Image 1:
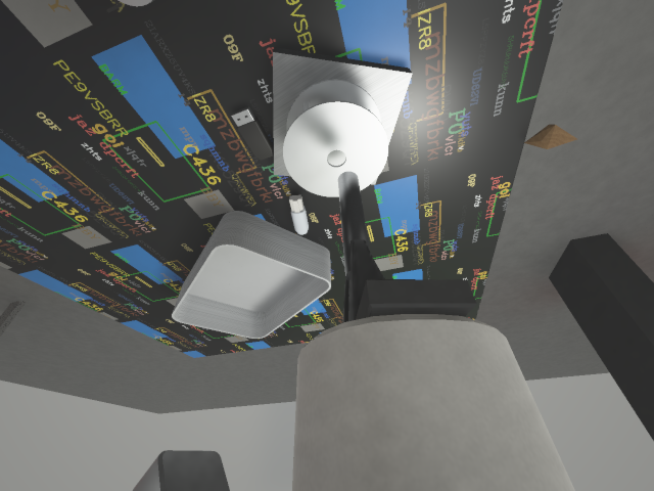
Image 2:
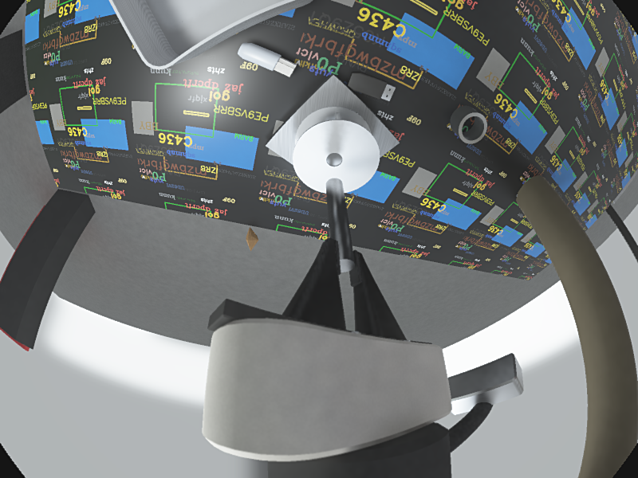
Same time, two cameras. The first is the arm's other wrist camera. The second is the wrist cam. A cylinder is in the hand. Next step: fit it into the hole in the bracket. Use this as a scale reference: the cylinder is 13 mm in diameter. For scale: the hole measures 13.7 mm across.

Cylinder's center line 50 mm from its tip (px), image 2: [339, 234]
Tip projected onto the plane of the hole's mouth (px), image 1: [345, 156]
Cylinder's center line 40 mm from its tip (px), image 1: [353, 225]
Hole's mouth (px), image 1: [336, 158]
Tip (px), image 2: [334, 184]

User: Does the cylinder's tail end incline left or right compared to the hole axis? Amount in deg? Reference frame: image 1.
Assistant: 0°
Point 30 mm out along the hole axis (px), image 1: [338, 185]
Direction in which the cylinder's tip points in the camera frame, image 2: [-0.02, -0.77, 0.64]
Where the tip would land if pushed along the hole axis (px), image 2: [331, 165]
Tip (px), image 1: [348, 179]
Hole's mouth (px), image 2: [334, 159]
